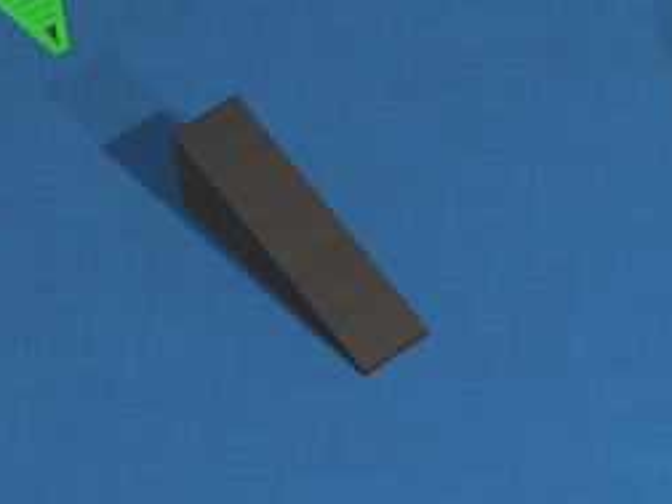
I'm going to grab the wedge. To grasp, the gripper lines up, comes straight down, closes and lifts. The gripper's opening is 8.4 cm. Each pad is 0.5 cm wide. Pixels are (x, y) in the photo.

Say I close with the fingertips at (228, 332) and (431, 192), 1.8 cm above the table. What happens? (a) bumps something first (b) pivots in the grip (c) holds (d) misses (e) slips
d
